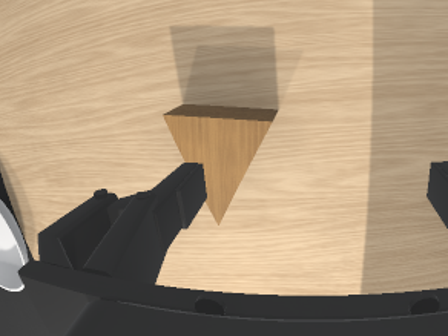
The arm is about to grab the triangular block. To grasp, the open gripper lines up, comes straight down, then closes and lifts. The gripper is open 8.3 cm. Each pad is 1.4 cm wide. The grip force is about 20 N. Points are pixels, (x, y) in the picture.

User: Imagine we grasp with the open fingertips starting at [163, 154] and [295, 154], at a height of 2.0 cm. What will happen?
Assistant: It's held firmly, and lifts cleanly.
